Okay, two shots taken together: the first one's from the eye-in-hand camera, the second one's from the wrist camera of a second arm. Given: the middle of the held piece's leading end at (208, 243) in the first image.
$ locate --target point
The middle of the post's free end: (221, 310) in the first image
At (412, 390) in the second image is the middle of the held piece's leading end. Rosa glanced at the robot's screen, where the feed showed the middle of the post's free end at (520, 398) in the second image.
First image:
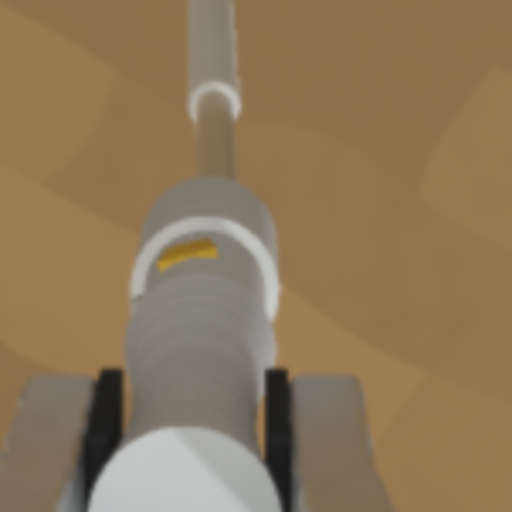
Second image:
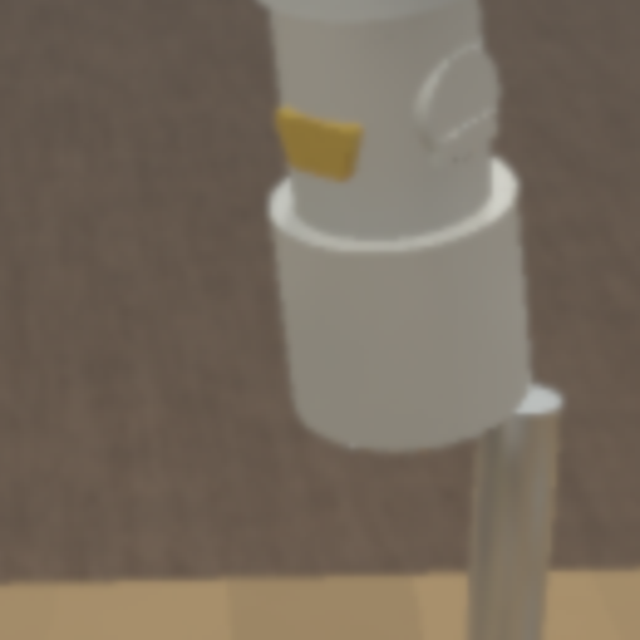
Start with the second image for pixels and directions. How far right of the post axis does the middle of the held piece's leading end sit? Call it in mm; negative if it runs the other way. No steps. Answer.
-7.9
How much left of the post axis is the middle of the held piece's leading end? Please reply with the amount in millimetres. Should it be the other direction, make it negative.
7.9
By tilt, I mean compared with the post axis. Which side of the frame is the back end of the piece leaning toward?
Left
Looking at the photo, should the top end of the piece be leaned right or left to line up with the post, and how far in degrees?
Right, 7°
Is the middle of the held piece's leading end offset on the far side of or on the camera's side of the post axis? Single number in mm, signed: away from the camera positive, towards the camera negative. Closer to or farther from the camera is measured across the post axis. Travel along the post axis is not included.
-8.7
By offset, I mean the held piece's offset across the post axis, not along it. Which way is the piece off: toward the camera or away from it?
Toward the camera, 8.7 mm.
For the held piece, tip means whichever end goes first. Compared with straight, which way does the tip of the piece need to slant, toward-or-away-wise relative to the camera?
Toward the camera
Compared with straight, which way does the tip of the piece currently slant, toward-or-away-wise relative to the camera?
Away from the camera
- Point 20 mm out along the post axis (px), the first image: (224, 411)
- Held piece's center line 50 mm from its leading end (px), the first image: (192, 429)
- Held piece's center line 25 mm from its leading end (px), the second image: (380, 72)
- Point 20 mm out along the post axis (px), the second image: (537, 144)
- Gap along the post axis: 3.5 mm
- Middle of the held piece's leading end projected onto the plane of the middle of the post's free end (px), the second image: (410, 436)
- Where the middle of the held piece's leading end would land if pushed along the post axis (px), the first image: (208, 228)
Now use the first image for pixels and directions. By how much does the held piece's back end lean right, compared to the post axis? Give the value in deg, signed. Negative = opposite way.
-2
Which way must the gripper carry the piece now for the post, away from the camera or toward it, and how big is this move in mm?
Away from the camera, 11.7 mm.
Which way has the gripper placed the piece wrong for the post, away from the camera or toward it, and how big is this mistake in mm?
Toward the camera, 11.7 mm.
